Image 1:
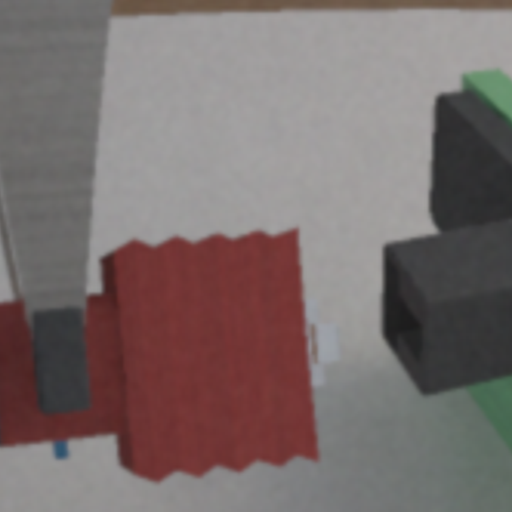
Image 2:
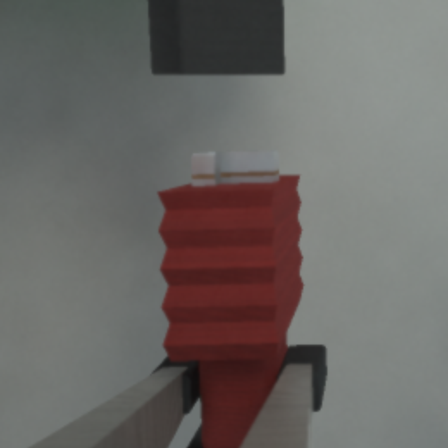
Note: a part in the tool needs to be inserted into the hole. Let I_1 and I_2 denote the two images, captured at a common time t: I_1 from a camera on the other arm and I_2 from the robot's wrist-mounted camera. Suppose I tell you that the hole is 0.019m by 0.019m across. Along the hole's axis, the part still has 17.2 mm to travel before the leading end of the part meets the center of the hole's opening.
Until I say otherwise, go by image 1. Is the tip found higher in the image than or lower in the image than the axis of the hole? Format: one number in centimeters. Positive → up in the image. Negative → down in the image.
-0.1
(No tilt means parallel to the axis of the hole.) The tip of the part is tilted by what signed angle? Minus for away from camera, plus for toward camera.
-2°
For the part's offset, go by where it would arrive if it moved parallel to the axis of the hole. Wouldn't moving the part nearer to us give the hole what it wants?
No
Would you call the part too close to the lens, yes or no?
Yes
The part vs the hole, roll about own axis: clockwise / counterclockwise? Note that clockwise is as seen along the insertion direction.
Counterclockwise
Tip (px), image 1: (326, 341)
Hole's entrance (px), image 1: (402, 319)
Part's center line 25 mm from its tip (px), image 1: (196, 354)
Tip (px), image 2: (239, 151)
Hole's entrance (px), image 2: (217, 74)
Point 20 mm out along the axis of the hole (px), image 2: (220, 164)
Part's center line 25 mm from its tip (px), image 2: (243, 261)
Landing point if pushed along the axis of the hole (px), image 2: (237, 74)
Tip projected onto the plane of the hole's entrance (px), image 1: (410, 323)
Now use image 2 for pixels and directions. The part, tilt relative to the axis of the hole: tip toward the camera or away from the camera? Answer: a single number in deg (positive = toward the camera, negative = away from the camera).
-7
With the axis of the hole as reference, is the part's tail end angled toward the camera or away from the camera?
Toward
